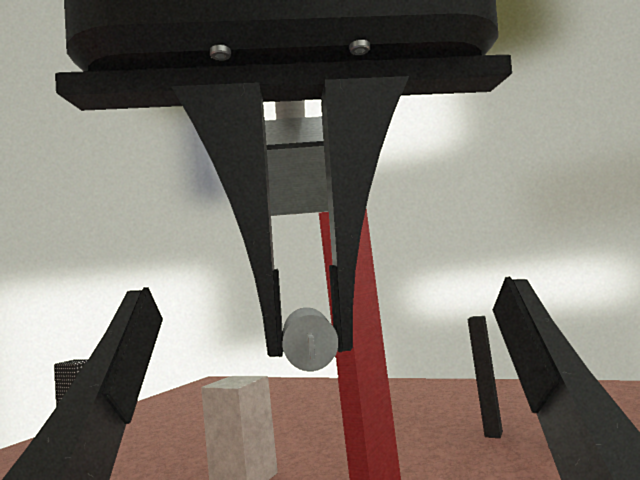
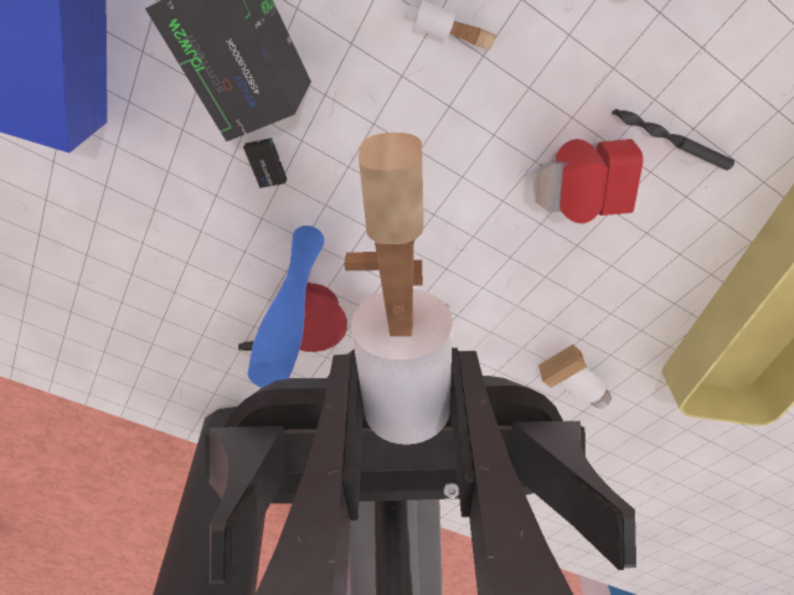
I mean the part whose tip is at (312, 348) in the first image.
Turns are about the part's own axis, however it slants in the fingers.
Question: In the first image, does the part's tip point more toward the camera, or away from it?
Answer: toward

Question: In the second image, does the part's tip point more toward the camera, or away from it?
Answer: away
